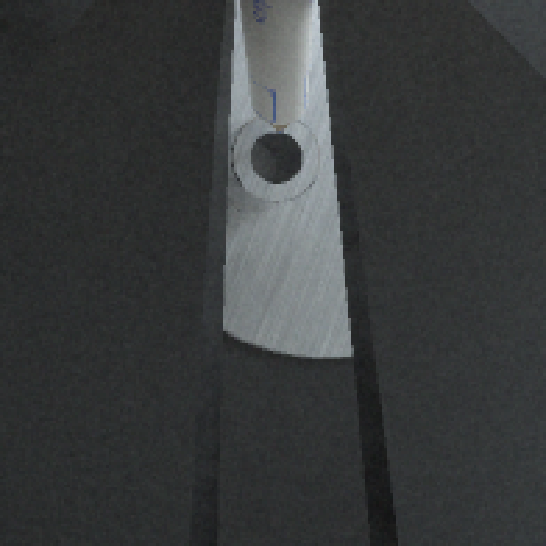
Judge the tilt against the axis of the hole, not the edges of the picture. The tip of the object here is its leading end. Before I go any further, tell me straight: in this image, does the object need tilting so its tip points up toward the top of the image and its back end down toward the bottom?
Yes

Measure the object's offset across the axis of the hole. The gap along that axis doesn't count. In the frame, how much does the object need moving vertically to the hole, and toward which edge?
5.1 mm, toward the bottom edge

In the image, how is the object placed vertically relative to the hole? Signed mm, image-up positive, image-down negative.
+5.1 mm

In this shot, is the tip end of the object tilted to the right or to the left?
It's tilted to the right.

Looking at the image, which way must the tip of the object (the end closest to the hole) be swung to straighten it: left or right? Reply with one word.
left
